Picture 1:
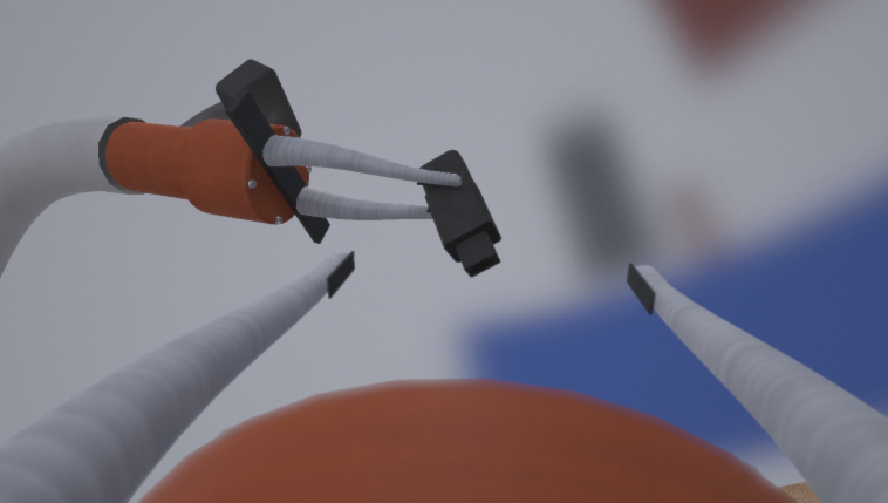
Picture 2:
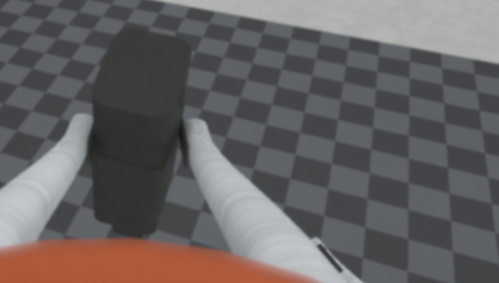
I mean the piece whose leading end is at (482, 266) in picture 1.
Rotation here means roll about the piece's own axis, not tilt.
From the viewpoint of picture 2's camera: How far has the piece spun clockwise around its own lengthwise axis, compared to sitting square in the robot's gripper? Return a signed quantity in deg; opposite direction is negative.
13.3

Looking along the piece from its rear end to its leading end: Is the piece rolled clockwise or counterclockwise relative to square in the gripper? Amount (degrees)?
Clockwise, 13.3°

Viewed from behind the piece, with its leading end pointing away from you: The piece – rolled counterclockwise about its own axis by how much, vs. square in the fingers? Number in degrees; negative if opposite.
-13.3
